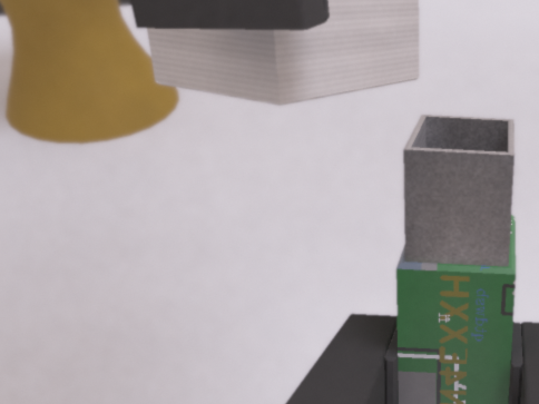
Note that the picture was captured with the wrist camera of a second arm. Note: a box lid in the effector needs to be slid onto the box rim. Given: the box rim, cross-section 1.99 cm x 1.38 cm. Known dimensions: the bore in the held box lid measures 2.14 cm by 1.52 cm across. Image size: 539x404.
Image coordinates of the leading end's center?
(296, 81)

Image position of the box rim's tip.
(463, 132)

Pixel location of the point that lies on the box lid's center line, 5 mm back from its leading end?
(293, 40)

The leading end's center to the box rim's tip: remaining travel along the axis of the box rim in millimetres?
6 mm

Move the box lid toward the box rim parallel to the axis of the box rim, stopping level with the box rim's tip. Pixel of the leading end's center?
(300, 128)

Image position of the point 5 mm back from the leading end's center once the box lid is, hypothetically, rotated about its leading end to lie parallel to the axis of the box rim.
(293, 40)

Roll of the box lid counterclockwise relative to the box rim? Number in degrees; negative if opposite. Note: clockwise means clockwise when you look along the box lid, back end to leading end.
-28

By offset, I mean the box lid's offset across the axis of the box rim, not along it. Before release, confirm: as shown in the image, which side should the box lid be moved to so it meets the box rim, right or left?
Right

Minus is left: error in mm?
-22 mm

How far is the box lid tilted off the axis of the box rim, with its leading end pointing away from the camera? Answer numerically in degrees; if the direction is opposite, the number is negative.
-1

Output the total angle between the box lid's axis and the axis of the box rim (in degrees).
1
